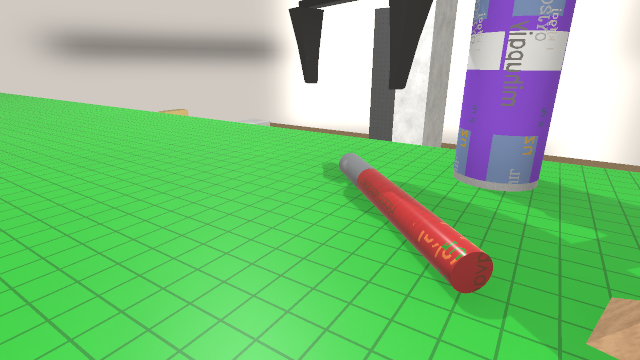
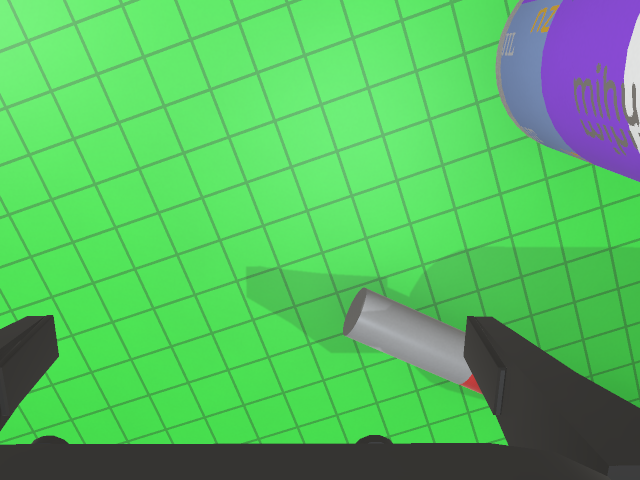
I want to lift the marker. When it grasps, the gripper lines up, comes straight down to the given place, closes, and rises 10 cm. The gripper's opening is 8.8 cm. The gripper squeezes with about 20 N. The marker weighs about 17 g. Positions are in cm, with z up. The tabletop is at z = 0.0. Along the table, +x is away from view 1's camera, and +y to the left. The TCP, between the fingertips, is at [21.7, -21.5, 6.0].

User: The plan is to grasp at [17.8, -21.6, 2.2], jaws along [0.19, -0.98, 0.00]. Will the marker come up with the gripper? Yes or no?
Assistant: No
